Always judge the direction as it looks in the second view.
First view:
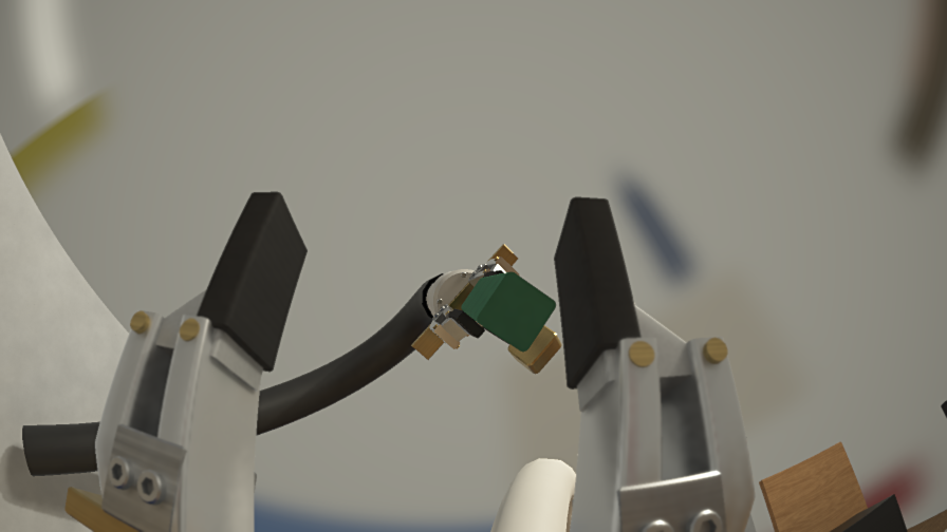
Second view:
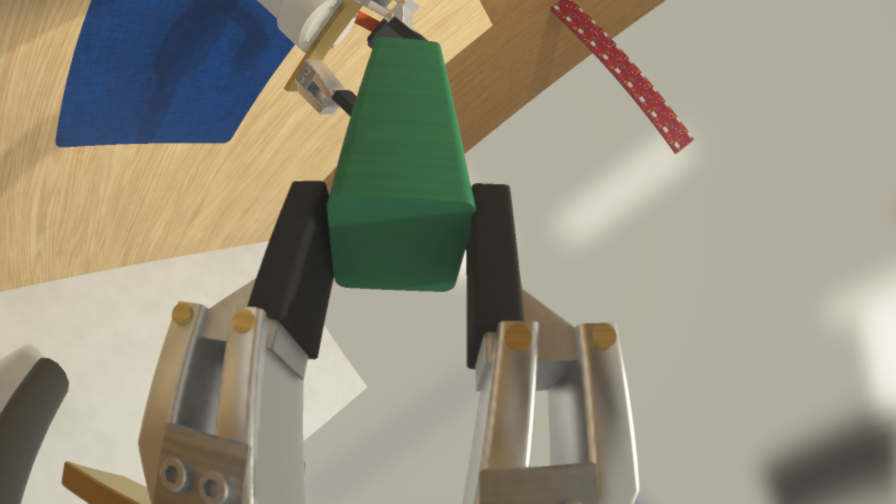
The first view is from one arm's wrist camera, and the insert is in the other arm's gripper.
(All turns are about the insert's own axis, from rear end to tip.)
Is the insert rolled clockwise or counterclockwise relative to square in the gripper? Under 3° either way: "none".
clockwise

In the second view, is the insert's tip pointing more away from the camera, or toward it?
away
